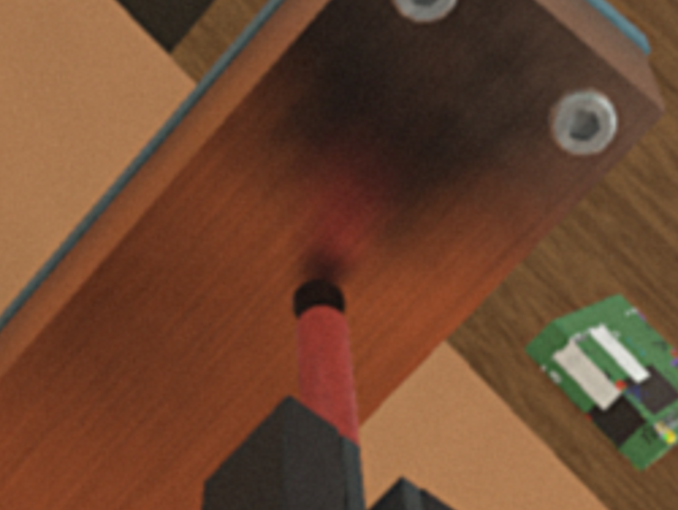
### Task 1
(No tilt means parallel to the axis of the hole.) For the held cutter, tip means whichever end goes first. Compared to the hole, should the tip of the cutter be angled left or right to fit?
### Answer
Right.
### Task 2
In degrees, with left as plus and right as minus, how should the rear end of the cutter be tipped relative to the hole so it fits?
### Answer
+4°
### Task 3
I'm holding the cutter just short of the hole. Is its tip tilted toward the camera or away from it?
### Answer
Toward the camera.
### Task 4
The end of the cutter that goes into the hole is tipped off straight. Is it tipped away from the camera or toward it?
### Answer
toward
